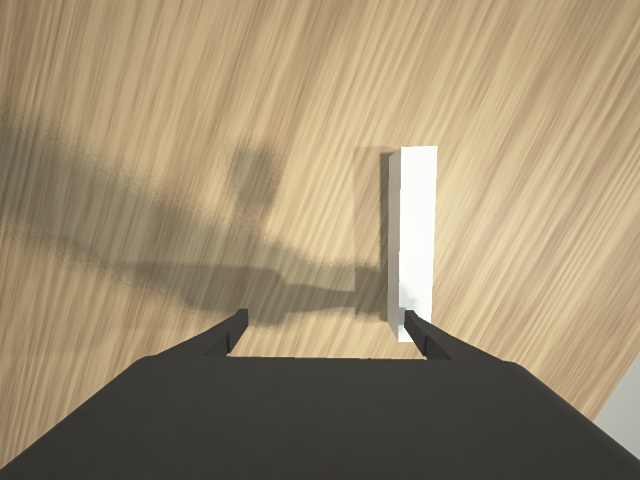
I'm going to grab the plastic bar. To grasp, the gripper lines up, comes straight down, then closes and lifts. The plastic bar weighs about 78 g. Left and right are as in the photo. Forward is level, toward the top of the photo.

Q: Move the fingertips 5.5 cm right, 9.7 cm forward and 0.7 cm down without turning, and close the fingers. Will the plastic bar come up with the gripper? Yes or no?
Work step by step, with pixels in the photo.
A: Open fingertips: (328, 175) and (494, 174)
Their height above the table: 2.6 cm
Way in: clear.
The fingers overlap it by 0.3 cm from their tips.
Width at the pads: 2.2 cm
Once gripped, the pads press on it head-on.
Weight: about 78 g
Center of mass: (408, 246), 5.0 cm horizontally from the middle of where it's gripped
The pads can hold that.
Answer: Yes

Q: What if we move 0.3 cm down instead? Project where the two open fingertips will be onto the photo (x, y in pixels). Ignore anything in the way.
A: (249, 315) and (402, 317)

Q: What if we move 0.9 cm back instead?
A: (249, 328) and (403, 330)

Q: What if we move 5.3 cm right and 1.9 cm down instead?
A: (324, 306) and (465, 307)

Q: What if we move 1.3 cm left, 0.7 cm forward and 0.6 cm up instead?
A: (226, 311) and (387, 312)

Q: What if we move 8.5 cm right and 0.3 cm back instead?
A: (370, 323) and (530, 325)

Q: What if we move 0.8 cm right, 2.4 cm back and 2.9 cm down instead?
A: (271, 327) and (400, 328)

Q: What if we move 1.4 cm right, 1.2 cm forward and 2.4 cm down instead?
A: (275, 288) and (412, 289)

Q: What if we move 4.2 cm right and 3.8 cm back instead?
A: (309, 367) and (461, 370)
